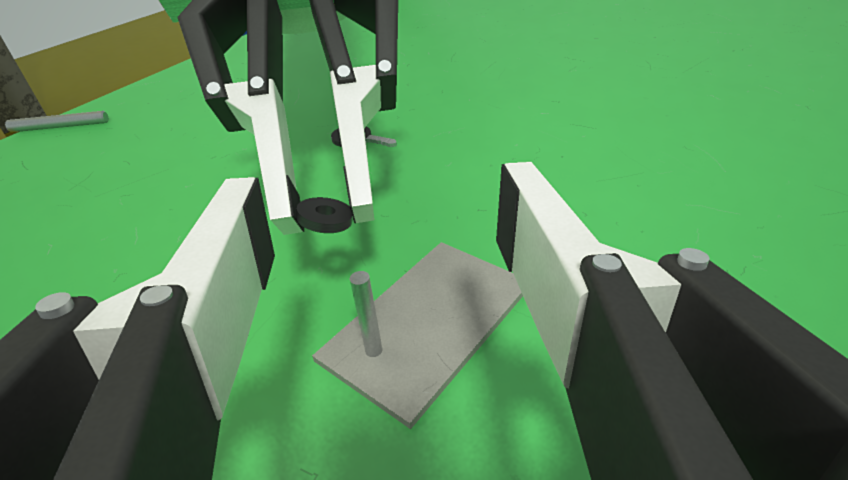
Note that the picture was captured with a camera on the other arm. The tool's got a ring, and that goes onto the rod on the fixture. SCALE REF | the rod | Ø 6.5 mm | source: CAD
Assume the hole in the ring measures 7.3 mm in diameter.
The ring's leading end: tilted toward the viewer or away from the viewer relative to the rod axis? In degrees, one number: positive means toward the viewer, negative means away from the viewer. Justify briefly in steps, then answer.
If it were straight, the ring would be seen about 56° from end-on
It's seen about 61° from end-on
Its upper end leans 61 - 56 = 5° away from the viewer, so its leading end points toward the viewer
Final answer: 5

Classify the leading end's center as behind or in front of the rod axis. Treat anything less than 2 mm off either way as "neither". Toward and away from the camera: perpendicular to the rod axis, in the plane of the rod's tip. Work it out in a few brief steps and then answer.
Leading end at (324, 219), rod at (359, 277)
Gap along the axis ≈ 4.7 mm
Pushed straight on, it lands at (326, 229)
Its miss has a component of 53.3 px away from the viewer
Scale that way ≈ 1.78 px/mm
Offset = 53.3 / 1.78 = 29.9 mm
Final answer: Behind

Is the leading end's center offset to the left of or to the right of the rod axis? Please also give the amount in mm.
7.4 mm left

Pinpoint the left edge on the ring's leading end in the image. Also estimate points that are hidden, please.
(296, 218)

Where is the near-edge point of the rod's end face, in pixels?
(361, 284)

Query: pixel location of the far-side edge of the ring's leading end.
(321, 206)

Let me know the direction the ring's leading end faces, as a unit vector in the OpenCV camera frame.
[-0.19, 0.85, 0.49]

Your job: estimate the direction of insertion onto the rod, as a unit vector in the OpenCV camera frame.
[0.06, 0.78, 0.62]
